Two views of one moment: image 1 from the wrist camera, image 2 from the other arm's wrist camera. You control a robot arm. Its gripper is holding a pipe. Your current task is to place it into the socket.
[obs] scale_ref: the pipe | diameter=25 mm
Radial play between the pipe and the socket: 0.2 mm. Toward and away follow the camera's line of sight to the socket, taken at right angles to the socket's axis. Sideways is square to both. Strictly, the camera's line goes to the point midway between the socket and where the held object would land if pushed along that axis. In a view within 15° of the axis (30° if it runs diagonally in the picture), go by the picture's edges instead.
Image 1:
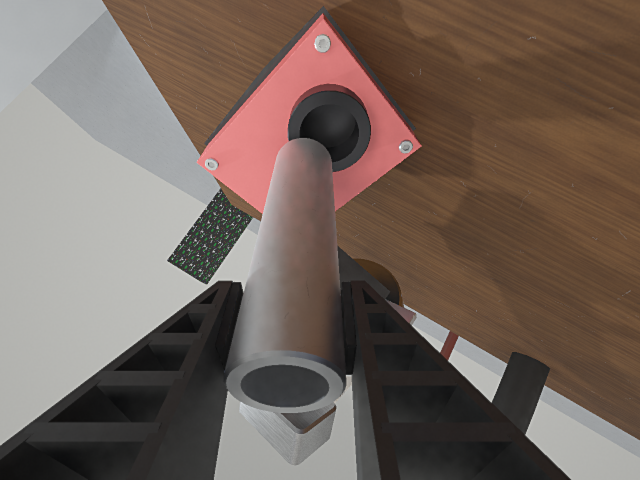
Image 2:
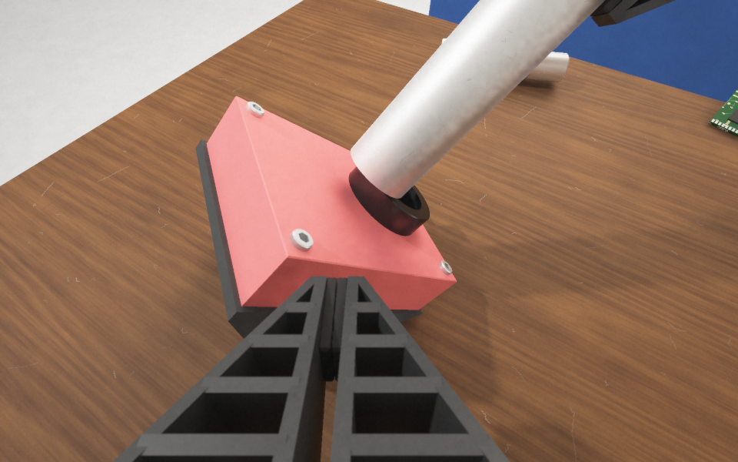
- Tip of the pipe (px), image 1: [303, 165]
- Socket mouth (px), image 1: [329, 135]
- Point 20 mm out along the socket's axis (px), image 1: [330, 155]
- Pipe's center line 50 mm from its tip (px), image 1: [298, 234]
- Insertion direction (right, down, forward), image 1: [0.00, -0.64, 0.77]
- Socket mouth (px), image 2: [399, 185]
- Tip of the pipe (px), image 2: [377, 172]
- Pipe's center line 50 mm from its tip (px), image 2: [487, 56]
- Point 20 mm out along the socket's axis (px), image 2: [435, 149]
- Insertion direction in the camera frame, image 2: [-0.65, 0.62, 0.44]
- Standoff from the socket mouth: 2.3 mm
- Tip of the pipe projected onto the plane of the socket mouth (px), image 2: [373, 176]
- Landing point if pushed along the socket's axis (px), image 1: [304, 163]

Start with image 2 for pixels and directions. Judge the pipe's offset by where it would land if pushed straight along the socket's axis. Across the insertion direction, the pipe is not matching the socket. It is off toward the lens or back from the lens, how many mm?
Toward the lens, 14.1 mm.

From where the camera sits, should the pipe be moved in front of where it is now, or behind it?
behind

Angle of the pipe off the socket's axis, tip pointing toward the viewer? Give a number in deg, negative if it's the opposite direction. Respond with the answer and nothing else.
1

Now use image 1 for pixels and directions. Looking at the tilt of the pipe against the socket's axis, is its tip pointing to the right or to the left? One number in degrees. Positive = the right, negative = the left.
0

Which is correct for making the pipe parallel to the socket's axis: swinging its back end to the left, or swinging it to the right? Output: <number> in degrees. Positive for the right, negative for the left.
0
